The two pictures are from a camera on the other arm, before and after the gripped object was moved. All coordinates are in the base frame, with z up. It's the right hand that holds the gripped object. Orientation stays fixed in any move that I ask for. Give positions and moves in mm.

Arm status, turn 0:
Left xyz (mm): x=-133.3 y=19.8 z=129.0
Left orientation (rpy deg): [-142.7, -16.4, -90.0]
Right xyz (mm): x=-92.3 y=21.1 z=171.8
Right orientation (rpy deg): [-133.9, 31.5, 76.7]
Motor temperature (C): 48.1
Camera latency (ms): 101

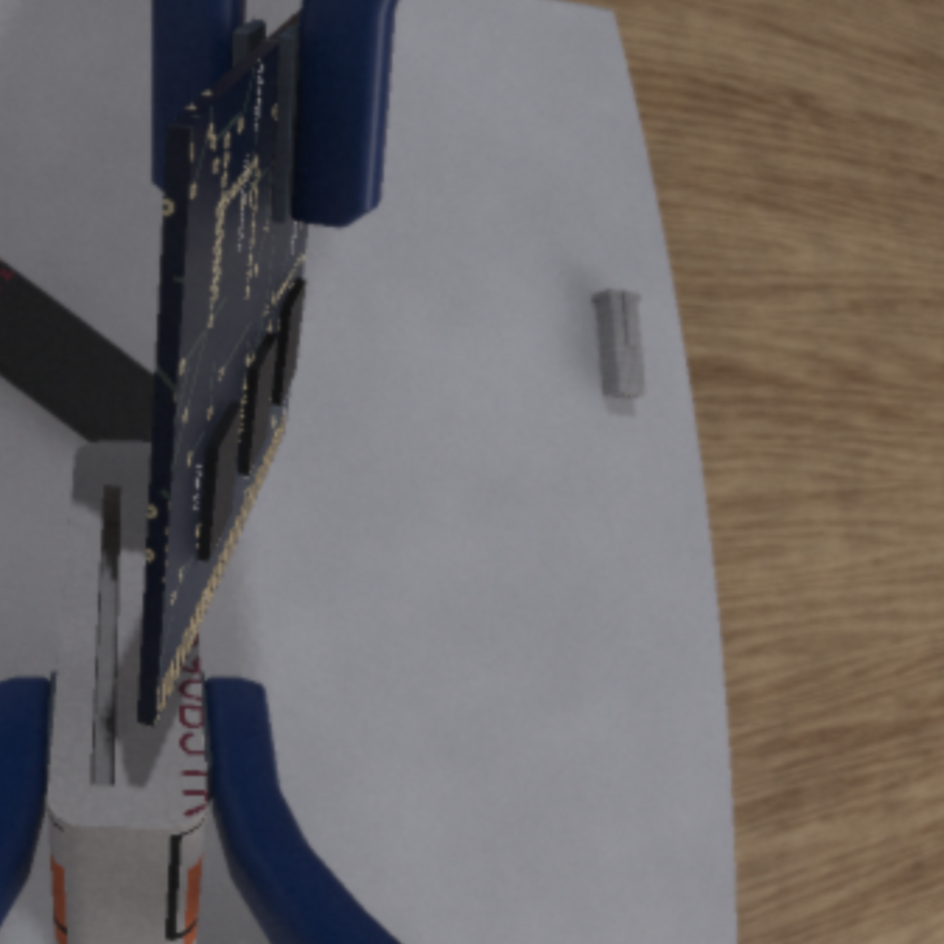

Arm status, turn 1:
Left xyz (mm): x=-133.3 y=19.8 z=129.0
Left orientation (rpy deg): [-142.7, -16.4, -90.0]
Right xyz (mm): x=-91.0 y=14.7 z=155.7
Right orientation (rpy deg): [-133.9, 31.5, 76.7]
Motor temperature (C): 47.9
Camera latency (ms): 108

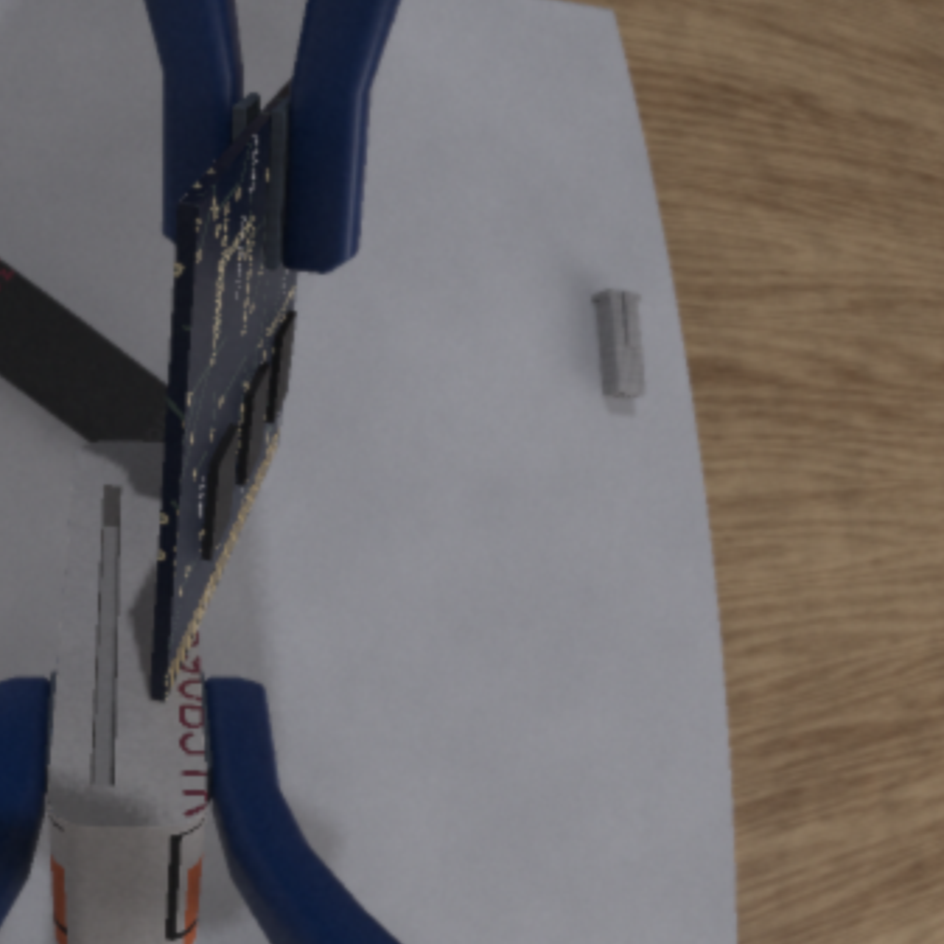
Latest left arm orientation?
[-142.7, -16.4, -90.0]

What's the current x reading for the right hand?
-91.0
